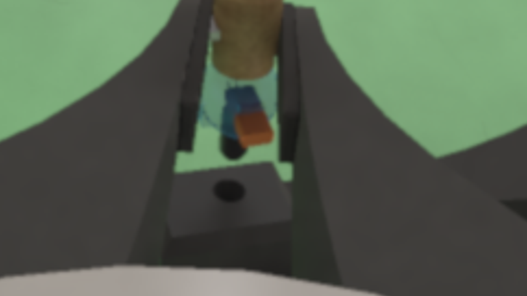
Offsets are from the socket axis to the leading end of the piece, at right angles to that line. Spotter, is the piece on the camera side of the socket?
No
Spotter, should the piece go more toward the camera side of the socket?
Yes
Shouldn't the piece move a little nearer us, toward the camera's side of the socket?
Yes
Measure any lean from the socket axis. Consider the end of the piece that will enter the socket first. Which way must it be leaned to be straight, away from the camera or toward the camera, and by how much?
Toward the camera, 8°
